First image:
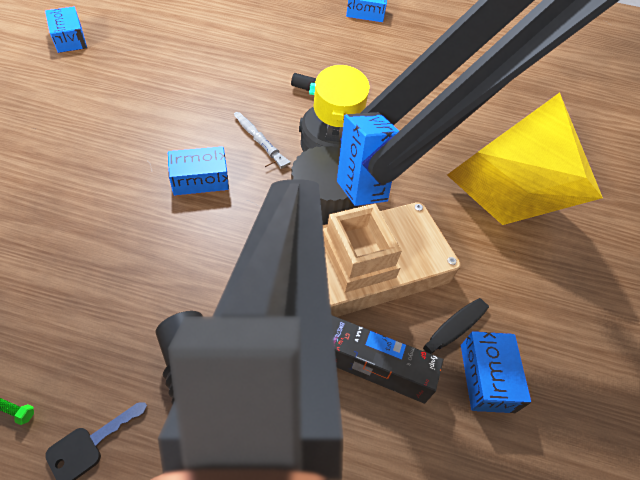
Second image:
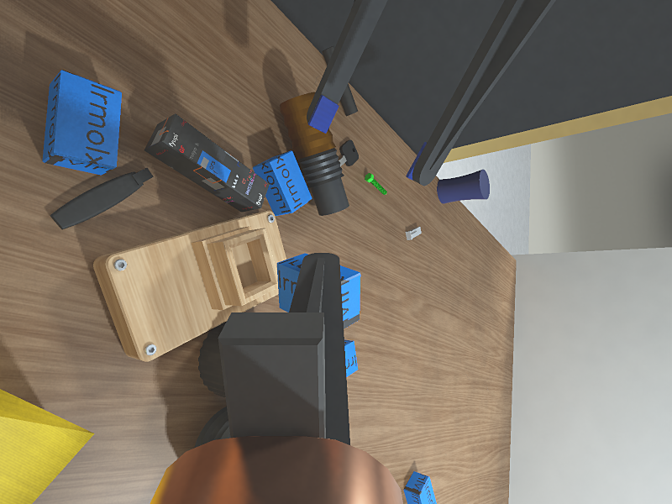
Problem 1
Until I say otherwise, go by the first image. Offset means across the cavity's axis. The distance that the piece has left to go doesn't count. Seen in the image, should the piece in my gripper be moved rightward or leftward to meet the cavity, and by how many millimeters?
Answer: Rightward, 6.8 mm
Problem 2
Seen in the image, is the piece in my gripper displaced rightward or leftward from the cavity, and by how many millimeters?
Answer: Leftward, 6.8 mm
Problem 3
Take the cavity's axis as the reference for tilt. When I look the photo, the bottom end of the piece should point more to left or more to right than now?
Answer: left
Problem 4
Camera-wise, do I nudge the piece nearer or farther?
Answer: nearer
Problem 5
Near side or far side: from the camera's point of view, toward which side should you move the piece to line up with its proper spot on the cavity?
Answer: Near side
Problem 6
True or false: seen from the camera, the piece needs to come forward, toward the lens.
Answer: True
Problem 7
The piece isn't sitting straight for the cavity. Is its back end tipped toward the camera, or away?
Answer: Away
